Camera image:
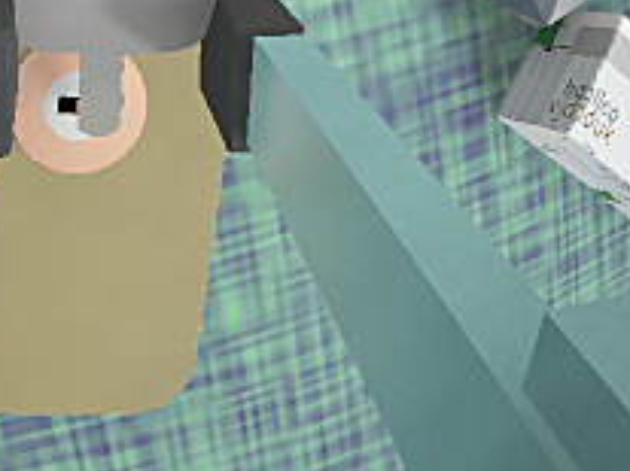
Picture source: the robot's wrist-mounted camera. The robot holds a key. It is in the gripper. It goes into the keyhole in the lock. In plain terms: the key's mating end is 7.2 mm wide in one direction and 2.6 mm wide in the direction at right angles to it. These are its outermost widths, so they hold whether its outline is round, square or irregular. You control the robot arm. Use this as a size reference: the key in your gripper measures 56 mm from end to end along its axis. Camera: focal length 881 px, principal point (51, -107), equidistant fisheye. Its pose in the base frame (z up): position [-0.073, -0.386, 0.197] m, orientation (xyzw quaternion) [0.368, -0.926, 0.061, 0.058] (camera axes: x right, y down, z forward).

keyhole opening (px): (78, 106)
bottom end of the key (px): (98, 129)
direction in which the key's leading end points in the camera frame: [0.00, 0.61, 0.79]
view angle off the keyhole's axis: 14°
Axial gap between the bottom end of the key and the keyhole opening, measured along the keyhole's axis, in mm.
Hard to tell from nearly end-on: about 8 to 25 mm. A side view would settle it.
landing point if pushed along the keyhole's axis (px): (79, 112)
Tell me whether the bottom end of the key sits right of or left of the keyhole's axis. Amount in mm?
0.2 mm right
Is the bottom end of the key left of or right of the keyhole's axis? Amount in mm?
0.2 mm right
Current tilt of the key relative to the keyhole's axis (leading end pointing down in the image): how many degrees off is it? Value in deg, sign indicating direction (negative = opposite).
34
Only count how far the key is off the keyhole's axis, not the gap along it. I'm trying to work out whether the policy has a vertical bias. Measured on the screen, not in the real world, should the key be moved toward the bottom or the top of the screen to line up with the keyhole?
Top
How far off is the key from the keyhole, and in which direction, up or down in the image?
1.1 mm down
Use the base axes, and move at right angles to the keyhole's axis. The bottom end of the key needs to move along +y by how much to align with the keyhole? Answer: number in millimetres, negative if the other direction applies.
-0.7
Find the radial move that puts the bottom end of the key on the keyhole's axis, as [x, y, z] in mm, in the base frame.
[0.9, -0.7, 0.0]
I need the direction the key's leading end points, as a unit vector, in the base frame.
[-0.47, 0.32, -0.82]
